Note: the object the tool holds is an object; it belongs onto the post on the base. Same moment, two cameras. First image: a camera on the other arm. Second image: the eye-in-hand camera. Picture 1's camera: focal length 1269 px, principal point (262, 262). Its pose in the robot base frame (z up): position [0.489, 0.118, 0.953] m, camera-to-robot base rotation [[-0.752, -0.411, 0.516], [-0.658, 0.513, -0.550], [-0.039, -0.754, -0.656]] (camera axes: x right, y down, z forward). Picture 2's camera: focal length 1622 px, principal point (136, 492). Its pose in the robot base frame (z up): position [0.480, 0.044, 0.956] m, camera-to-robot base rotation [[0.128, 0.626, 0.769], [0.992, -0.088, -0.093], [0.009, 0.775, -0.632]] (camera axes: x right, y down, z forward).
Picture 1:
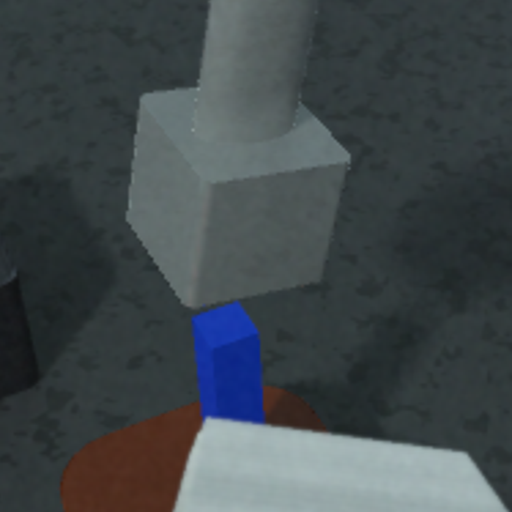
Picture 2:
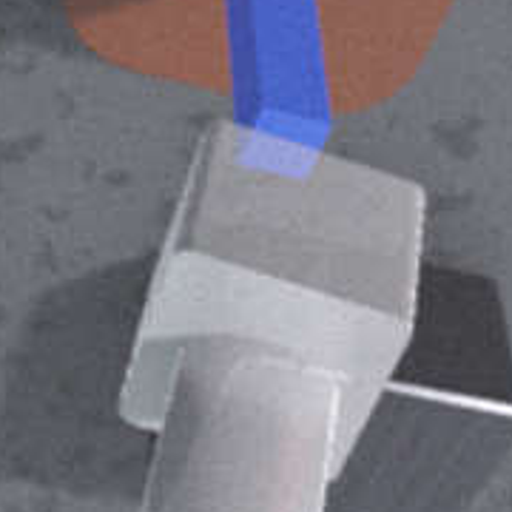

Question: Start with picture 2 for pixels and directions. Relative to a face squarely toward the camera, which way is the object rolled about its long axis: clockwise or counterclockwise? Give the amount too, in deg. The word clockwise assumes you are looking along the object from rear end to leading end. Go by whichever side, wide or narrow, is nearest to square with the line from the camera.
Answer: 10 degrees clockwise
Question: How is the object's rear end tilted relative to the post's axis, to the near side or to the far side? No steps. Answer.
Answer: near side
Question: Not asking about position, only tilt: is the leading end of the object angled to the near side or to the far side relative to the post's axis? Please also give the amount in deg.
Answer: 6 degrees to the far side
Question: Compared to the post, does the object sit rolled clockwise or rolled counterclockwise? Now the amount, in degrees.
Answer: 2 degrees counterclockwise
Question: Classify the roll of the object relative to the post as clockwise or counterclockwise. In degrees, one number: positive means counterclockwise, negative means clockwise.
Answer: 2
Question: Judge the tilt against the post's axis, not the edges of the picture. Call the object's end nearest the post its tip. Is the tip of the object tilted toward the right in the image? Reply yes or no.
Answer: yes
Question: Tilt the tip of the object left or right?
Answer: Left
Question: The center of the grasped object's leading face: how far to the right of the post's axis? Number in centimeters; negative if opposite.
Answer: -0.07
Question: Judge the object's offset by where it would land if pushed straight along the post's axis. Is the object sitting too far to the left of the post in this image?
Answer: Yes
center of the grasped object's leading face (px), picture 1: (223, 249)
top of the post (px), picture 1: (225, 324)
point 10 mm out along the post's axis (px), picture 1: (219, 257)
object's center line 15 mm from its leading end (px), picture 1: (243, 130)
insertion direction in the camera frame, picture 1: [0.04, 0.75, 0.66]
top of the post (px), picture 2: (284, 144)
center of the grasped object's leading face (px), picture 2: (284, 236)
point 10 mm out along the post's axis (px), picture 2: (293, 229)
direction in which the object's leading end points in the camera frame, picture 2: [0.17, -0.71, 0.68]
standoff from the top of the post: 1.06 cm
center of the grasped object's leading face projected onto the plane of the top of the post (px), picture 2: (275, 145)
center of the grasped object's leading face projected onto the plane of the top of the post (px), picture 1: (229, 321)
